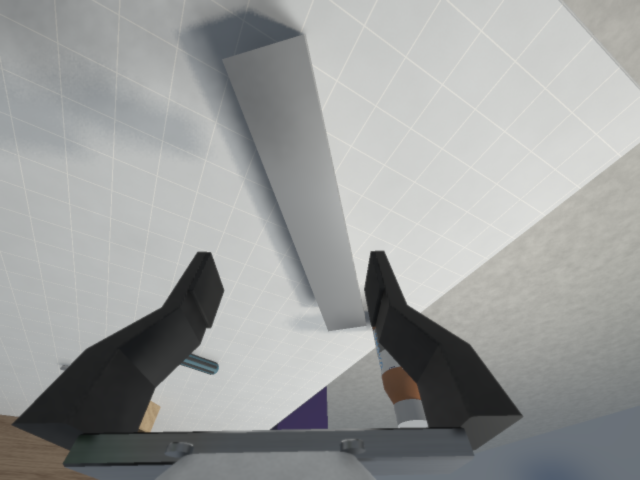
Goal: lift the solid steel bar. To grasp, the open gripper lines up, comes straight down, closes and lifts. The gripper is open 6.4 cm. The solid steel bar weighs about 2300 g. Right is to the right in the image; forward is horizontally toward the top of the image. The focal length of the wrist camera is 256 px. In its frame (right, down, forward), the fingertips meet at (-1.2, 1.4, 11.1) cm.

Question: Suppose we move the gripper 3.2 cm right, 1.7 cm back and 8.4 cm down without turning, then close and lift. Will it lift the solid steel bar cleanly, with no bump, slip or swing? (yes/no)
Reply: no
